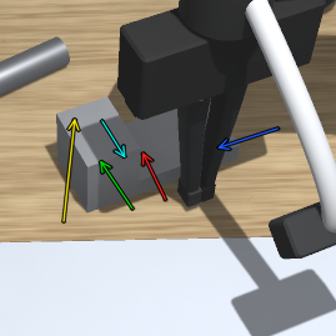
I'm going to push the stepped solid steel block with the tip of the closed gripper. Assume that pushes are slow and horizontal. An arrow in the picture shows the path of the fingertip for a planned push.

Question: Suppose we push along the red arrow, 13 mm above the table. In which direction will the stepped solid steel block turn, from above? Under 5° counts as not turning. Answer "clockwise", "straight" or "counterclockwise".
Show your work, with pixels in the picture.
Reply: The push goes from (165, 199) to (143, 153).
In the picture, it goes mostly up.
The center of mass is at (126, 150). Projected to the push's height, it's at (126, 156).
The push's line passes right of the center of mass.
Pushing up, right of the center of mass, turns it counterclockwise.
Answer: counterclockwise
